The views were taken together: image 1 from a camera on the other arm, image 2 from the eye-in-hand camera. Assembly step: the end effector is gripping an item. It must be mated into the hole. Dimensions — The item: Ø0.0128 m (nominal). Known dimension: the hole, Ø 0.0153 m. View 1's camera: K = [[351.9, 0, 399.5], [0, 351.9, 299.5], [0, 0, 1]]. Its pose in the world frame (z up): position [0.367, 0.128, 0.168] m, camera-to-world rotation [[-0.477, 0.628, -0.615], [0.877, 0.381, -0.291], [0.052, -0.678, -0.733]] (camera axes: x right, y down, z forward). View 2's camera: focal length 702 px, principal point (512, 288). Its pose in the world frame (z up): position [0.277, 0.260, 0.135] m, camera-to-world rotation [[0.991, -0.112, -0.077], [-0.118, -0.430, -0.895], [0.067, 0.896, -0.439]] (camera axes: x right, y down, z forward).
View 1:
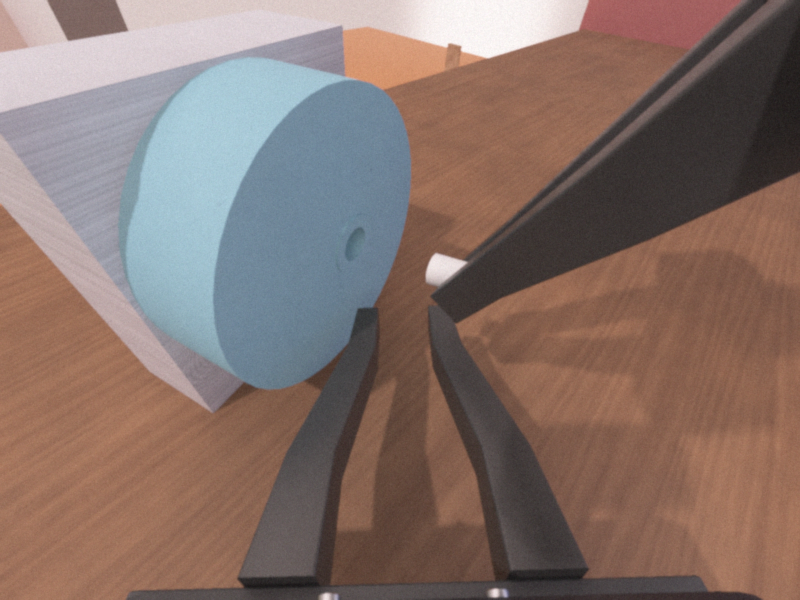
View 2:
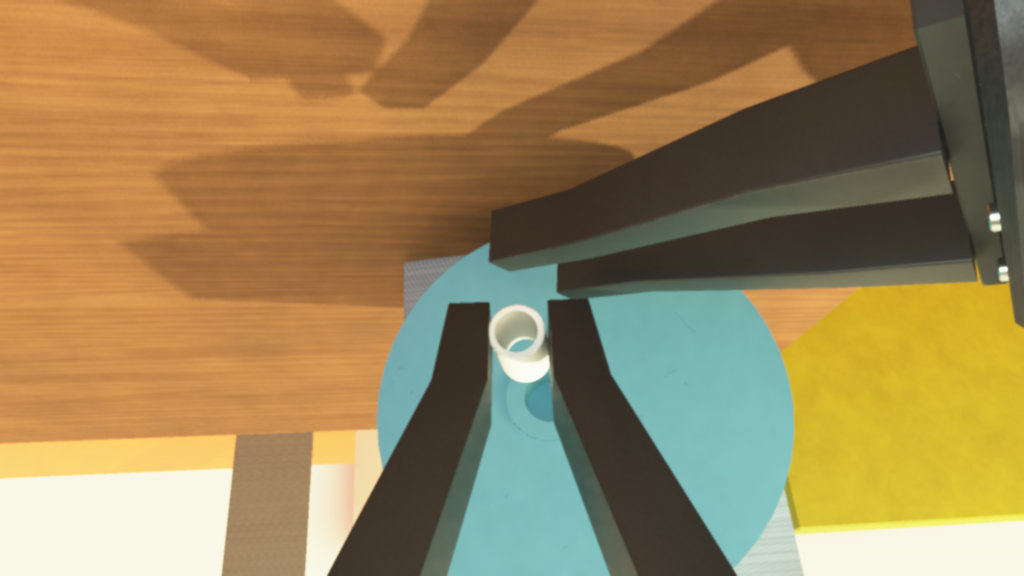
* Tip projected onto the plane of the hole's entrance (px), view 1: (360, 240)
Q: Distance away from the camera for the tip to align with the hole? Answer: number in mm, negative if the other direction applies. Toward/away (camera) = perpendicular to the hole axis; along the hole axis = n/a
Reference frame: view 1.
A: -2.8
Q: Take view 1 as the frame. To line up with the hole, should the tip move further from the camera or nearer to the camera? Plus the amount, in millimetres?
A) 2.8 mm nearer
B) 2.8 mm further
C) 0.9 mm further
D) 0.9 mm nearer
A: A
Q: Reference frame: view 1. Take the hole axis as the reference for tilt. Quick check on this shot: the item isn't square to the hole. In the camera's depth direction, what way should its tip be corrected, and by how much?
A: Toward the camera, 4°
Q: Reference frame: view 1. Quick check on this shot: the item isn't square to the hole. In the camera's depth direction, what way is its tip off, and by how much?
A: Away from the camera, 4°
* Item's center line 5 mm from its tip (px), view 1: (443, 272)
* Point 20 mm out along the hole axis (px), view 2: (544, 374)
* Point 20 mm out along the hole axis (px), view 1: (396, 260)
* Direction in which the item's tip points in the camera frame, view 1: [-0.88, -0.31, 0.36]
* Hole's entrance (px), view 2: (549, 396)
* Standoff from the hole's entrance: 34.7 mm
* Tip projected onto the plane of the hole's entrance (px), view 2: (537, 397)
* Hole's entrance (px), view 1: (355, 244)
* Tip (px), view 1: (432, 268)
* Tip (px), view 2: (525, 357)
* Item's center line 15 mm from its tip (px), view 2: (519, 341)
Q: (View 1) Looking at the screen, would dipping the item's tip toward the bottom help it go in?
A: No
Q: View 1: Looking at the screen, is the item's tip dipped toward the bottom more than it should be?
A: Yes
